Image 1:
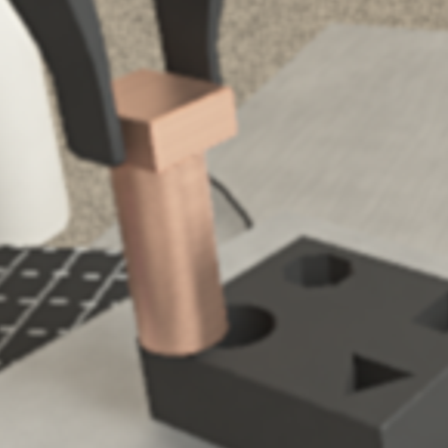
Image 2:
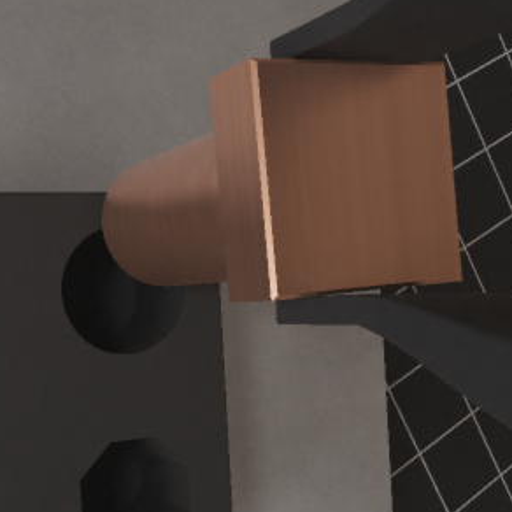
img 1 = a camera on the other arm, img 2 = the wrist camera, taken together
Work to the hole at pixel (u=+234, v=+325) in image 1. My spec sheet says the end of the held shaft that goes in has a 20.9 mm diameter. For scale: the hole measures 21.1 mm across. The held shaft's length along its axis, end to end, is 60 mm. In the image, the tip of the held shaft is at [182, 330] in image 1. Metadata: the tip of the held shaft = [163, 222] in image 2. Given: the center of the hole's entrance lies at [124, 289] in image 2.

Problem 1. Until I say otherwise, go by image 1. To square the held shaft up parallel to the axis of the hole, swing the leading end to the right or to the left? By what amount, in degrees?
0 degrees

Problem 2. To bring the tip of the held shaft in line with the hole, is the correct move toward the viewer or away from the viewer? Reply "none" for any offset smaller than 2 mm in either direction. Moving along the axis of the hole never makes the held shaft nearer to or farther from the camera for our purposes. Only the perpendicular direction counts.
Away

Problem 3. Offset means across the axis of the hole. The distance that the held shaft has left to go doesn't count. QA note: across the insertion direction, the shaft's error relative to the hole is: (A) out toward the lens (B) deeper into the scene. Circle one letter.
A

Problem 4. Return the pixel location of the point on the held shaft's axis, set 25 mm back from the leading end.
[168, 238]

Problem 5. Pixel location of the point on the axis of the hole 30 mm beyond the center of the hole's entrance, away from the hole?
[220, 216]

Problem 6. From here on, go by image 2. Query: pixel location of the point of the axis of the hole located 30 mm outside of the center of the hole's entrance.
[199, 283]

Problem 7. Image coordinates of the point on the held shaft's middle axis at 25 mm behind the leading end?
[228, 207]

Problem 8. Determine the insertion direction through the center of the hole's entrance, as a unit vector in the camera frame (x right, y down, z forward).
[-0.46, 0.01, 0.89]

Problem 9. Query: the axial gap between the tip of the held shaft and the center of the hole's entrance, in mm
2 mm

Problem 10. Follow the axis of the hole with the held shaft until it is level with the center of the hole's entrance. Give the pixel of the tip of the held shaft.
[158, 223]

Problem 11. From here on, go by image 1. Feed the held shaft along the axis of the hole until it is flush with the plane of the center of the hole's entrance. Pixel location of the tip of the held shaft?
[184, 337]
